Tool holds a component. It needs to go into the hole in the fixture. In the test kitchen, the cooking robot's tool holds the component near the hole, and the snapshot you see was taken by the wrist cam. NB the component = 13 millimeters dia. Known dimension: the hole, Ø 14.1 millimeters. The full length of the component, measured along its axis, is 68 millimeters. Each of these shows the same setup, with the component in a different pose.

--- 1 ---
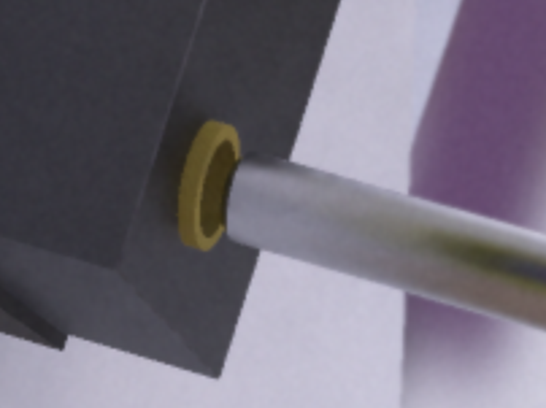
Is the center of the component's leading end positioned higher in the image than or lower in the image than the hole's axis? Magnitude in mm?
0.0 mm
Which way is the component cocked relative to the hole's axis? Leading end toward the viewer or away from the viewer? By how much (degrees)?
0°
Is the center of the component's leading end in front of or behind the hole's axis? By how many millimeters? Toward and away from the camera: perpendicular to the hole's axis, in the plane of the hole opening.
0.0 mm
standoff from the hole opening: 2.3 mm

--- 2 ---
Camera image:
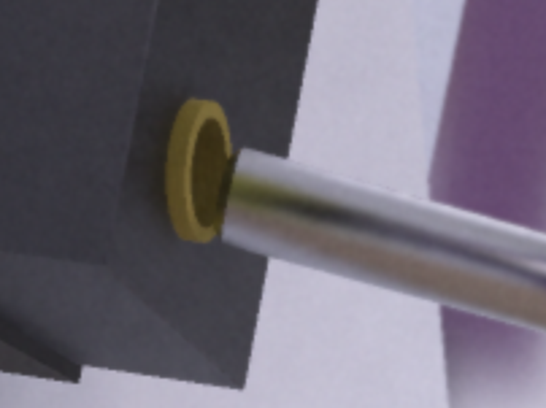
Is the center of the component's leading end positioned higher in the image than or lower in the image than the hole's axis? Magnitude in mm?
2.3 mm lower
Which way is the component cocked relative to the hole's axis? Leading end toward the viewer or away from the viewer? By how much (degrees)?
13° toward
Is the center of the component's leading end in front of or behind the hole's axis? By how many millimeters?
1.5 mm behind
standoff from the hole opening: 1.5 mm

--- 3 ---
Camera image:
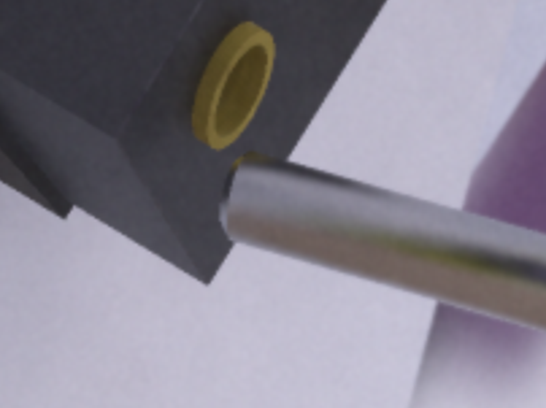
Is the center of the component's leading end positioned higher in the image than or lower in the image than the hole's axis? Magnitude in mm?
13.0 mm lower
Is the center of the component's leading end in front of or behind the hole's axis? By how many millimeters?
4.1 mm in front
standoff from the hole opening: 7.1 mm

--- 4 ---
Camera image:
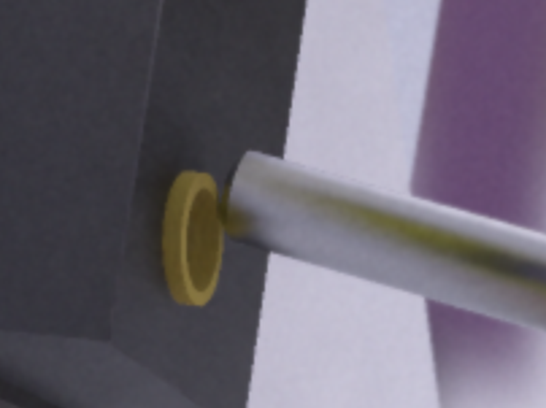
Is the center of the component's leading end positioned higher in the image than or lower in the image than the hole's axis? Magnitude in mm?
6.8 mm higher
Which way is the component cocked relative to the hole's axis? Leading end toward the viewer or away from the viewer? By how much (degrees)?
1° toward
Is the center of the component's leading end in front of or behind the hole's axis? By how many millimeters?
8.7 mm behind
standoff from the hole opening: 1.3 mm

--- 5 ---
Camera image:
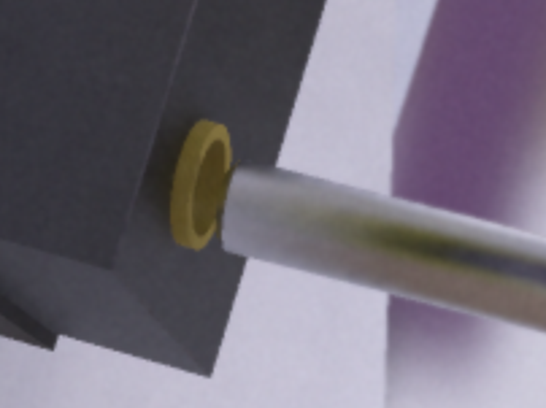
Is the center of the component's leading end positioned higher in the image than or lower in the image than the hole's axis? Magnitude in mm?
1.4 mm lower
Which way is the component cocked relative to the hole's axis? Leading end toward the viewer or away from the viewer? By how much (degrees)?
3° toward
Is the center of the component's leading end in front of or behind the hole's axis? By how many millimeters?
4.1 mm in front
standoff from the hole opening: 3.9 mm

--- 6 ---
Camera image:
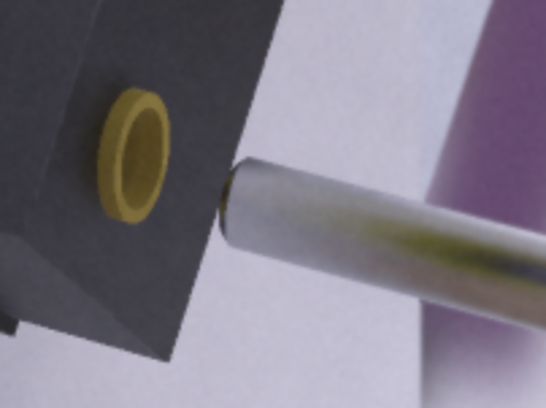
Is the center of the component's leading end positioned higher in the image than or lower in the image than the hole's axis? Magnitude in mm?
2.2 mm lower
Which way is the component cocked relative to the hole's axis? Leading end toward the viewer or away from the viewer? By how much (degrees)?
2° toward
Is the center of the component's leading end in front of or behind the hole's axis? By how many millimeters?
4.4 mm behind
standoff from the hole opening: 12.3 mm

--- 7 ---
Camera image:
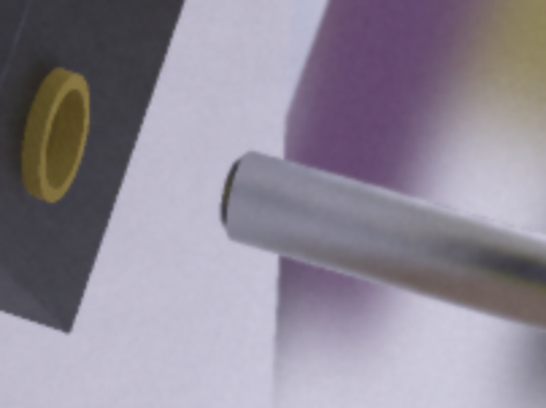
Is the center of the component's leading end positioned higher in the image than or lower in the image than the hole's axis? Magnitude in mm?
0.6 mm higher
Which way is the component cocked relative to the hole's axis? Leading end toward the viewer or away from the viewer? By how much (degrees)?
7° away
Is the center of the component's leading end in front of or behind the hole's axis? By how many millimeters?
1.6 mm behind
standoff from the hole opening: 24.6 mm

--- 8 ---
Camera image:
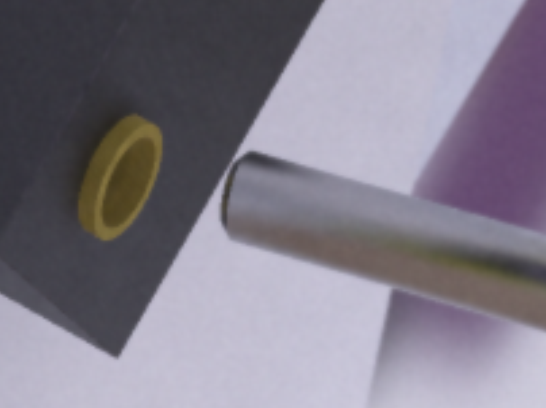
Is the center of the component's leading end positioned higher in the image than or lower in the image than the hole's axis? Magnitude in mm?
5.9 mm higher
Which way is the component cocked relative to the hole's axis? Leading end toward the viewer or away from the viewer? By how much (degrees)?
1° away
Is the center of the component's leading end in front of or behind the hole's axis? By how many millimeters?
2.5 mm behind
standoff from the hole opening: 13.5 mm
